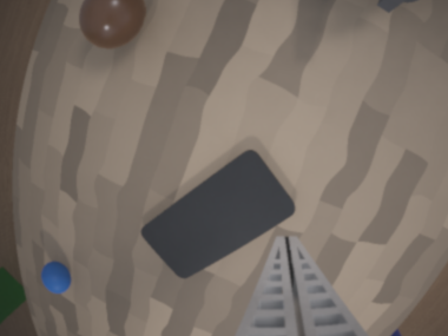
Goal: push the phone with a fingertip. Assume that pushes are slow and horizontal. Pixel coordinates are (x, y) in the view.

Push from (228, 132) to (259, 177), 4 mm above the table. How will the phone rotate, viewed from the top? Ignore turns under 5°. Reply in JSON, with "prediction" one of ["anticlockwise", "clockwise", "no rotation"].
{"prediction": "clockwise"}

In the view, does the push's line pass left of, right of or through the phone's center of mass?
Right of it
